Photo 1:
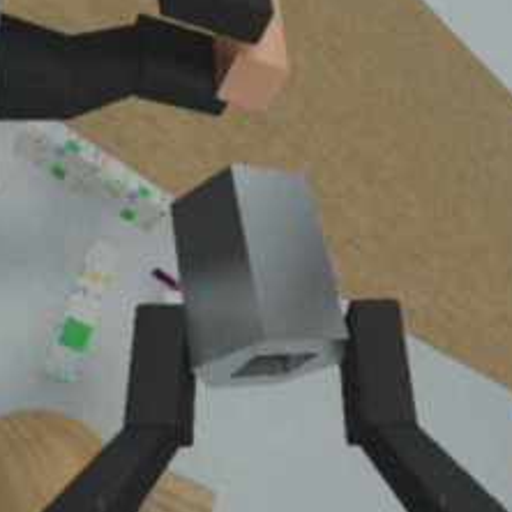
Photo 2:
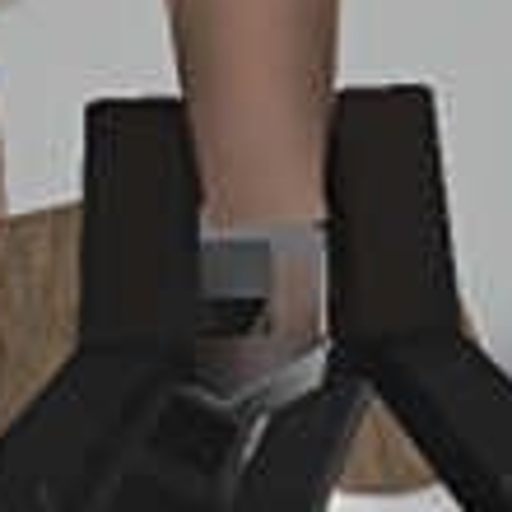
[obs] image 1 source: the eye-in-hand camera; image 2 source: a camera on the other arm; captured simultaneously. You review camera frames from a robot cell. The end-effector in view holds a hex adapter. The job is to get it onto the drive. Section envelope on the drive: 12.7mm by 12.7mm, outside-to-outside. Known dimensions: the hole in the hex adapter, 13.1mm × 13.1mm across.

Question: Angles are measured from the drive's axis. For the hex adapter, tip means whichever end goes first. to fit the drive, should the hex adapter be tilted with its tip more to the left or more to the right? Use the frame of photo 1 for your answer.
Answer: right
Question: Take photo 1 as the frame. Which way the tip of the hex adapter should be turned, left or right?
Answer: It should be turned to the right.
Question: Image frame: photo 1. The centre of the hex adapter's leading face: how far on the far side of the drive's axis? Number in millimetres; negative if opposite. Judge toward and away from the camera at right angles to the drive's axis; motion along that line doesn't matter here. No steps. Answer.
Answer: +4.0
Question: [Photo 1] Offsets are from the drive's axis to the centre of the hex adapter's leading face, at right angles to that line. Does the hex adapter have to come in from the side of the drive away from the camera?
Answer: Yes
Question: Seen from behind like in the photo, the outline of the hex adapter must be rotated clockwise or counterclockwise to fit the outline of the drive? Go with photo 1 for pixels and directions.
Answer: clockwise
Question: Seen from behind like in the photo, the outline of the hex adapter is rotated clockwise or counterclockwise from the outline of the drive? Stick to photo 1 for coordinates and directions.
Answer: counterclockwise
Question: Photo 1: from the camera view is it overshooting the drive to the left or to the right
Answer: to the left
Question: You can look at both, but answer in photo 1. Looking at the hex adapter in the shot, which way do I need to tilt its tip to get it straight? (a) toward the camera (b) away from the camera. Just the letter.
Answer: b
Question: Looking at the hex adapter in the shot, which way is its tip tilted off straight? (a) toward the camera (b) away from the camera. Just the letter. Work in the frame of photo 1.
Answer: a
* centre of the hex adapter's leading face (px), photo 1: (242, 209)
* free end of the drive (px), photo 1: (252, 84)
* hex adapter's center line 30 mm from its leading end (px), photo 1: (268, 344)
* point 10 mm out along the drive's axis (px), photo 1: (255, 118)
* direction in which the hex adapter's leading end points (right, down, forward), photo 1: [-0.17, -0.91, 0.37]
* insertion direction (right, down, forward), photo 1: [-0.07, -0.91, 0.41]
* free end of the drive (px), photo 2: (261, 170)
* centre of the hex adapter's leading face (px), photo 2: (224, 287)
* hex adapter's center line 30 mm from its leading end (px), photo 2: (235, 331)
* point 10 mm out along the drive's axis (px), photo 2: (263, 208)
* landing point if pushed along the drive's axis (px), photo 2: (208, 191)
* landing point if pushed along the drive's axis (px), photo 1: (233, 100)
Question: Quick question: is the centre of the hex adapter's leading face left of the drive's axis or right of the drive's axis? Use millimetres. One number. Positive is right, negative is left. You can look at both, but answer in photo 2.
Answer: -5.8
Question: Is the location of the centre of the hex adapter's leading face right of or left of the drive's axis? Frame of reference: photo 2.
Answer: left
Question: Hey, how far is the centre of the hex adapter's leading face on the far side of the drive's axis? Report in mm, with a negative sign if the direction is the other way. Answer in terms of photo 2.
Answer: -1.8
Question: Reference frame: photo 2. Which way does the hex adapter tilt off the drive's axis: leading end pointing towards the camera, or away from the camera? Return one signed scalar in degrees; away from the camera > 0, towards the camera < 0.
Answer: -6
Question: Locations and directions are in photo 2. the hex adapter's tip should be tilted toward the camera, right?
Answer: no
